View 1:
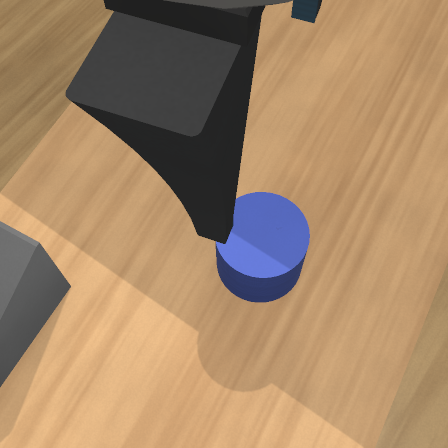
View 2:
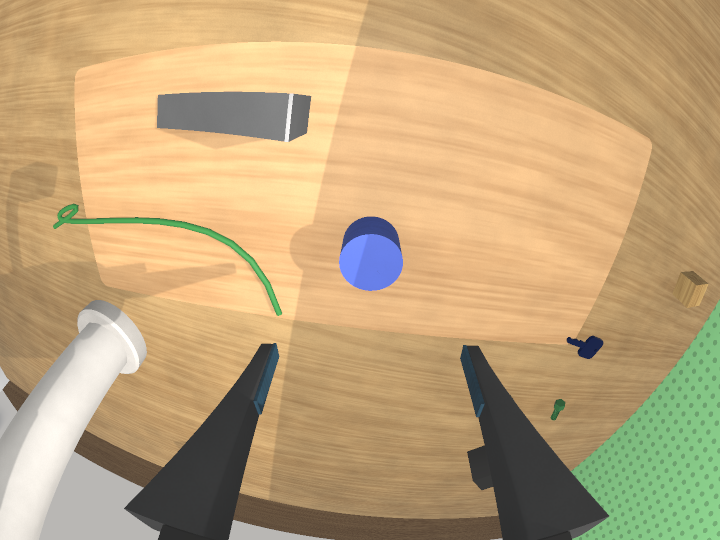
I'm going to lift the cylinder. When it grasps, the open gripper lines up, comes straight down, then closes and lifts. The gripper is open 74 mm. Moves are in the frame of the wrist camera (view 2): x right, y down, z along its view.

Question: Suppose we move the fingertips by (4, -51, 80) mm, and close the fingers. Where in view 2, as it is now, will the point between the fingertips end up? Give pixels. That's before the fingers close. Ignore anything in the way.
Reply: (371, 240)

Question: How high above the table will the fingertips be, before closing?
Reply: 17 mm

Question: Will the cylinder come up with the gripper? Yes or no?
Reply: Yes
